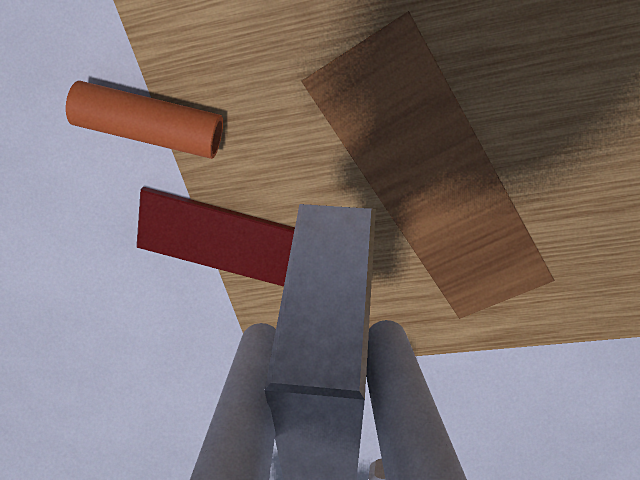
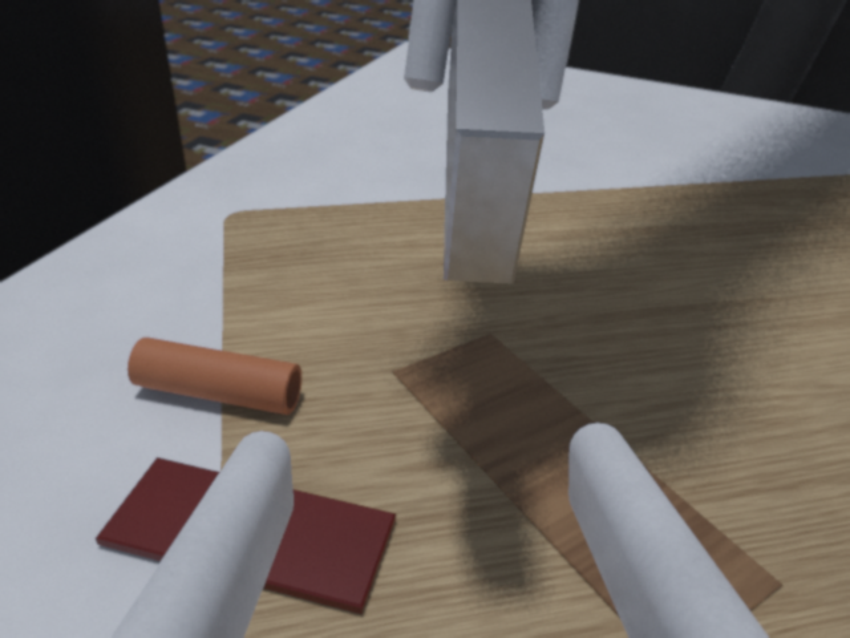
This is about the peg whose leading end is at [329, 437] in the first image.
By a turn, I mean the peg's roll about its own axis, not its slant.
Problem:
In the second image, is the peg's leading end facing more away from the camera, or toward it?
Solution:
Toward
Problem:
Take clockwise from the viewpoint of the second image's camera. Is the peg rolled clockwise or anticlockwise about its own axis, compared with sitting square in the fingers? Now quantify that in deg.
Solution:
7 deg anticlockwise
